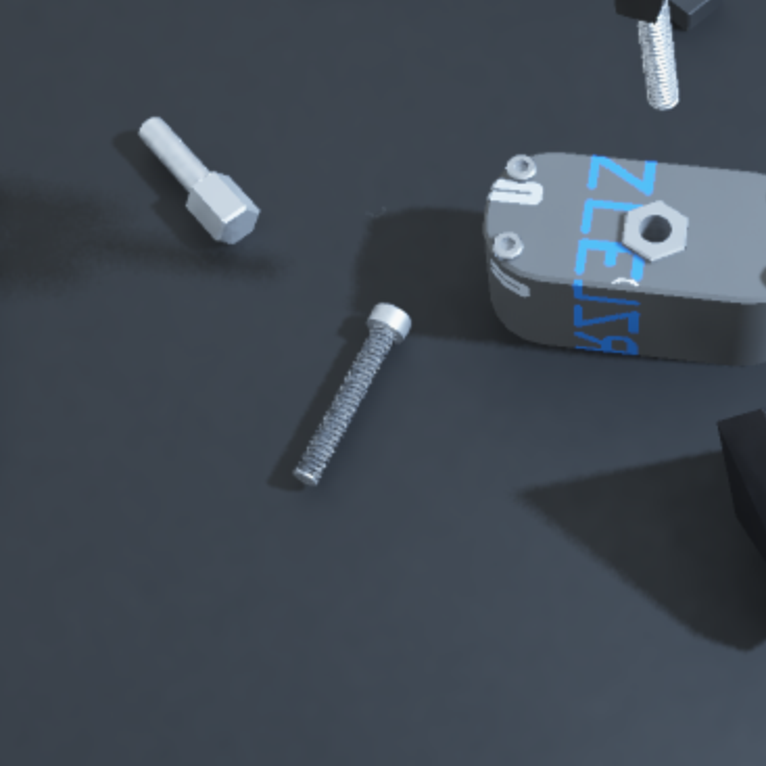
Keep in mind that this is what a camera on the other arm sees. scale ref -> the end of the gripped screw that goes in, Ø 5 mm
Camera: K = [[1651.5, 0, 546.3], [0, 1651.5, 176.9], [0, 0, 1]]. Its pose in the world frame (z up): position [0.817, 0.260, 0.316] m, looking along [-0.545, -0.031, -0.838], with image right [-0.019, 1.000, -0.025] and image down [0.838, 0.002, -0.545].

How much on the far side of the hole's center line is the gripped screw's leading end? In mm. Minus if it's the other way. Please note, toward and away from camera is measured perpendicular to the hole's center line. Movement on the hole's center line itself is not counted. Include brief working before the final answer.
Tip at [663, 99], hole at [655, 228]
Gap along the axis ≈ 39.7 mm
Pushed straight in, it lands at [655, 229]
Its miss has a component of 0.1 px closer to the camera
Scale that way ≈ 4.78 px/mm
Offset = 0.1 / 4.78 = 0.0 mm
Answer: 0.0

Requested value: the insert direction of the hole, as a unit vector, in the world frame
[0.00, 0.00, -1.00]

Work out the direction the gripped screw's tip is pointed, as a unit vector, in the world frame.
[0.08, 0.11, -0.99]

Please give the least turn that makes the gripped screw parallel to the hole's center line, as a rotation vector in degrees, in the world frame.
[-6, 5, 0]

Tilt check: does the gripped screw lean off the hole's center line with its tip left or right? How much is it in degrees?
7 degrees right

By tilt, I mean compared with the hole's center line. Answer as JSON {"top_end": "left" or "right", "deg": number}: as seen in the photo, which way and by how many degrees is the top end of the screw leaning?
{"top_end": "left", "deg": 7}

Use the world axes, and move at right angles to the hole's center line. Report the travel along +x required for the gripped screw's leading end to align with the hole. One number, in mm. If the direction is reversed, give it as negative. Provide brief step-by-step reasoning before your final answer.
Move right ≈ -0.1 mm, along [0.07, 1.00, 0.00]
Move farther from the camera ≈ 0.0 mm, along [-1.00, 0.07, 0.00]
x: -0.1 × 0.07 + 0.0 × -1.0 = 0.0 mm
Answer: 0.0

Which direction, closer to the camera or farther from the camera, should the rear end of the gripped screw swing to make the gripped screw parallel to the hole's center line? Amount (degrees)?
4 degrees closer

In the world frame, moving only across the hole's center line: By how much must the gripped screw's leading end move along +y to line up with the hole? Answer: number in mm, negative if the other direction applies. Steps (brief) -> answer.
Move right ≈ -0.1 mm, along [0.07, 1.00, 0.00]
Move farther from the camera ≈ 0.0 mm, along [-1.00, 0.07, 0.00]
y: -0.1 × 1.0 + 0.0 × 0.07 = -0.1 mm
Answer: -0.1
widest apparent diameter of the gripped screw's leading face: 31 px
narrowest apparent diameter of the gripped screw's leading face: 23 px
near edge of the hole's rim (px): [654, 243]
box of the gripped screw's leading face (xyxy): [648, 87, 678, 110]
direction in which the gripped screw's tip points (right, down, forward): [0.13, 0.61, 0.78]
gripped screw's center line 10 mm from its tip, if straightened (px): [665, 60]
